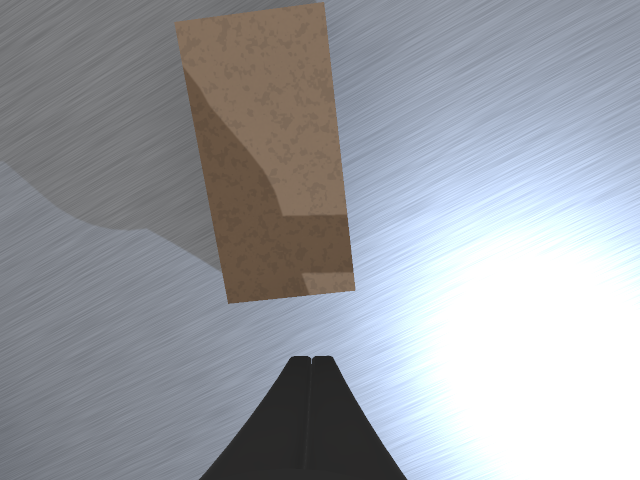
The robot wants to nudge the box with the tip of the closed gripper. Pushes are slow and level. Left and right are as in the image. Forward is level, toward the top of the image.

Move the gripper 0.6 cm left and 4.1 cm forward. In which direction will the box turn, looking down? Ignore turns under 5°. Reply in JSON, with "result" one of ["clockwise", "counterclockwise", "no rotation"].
{"result": "no rotation"}

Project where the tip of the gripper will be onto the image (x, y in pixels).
[292, 246]

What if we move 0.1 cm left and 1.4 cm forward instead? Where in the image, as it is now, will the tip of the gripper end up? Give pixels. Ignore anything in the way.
[309, 326]
